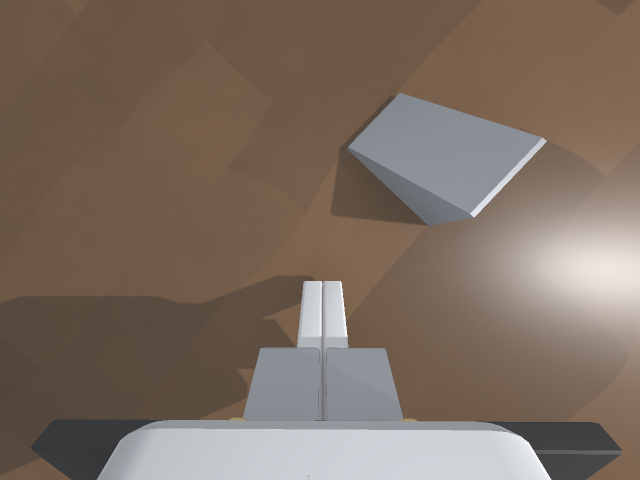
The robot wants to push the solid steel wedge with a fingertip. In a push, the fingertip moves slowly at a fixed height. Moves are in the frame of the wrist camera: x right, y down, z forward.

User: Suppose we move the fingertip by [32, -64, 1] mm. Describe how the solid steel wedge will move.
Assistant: It slides, and turns clockwise by about 25° (seen from above).

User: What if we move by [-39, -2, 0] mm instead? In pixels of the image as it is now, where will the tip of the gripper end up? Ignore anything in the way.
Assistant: [241, 282]

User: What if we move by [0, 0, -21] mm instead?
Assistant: [323, 297]
